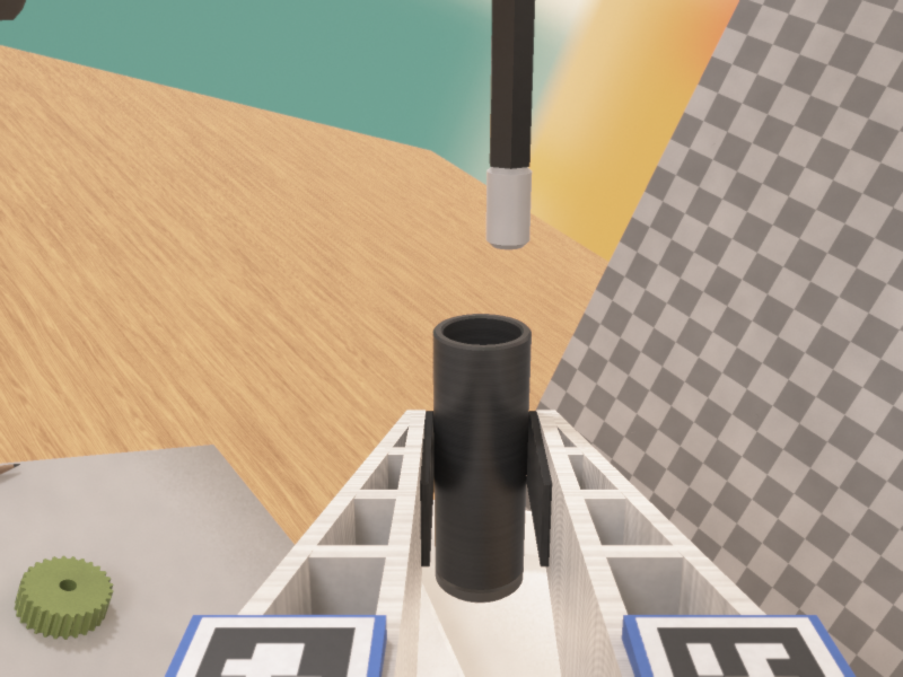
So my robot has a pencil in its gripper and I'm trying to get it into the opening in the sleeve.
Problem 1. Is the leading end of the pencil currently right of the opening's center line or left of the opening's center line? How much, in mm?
Right, 4 mm

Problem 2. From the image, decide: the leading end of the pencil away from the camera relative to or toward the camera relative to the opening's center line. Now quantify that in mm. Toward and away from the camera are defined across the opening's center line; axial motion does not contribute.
Away, 7 mm

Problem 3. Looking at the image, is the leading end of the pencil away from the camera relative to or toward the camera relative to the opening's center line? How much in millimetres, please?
Away, 7 mm

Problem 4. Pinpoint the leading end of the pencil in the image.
[507, 245]

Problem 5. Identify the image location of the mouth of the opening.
[482, 329]

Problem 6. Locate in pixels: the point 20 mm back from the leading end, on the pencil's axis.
[510, 121]

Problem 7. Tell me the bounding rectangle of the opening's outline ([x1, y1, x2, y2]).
[443, 316, 521, 344]

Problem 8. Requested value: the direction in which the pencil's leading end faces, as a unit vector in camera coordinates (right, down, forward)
[0.00, 0.93, 0.37]

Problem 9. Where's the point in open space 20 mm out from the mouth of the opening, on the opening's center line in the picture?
[483, 208]

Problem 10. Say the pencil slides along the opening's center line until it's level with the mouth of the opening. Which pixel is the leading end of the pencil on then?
[506, 314]

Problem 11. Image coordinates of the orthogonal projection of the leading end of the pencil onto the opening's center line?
[483, 257]
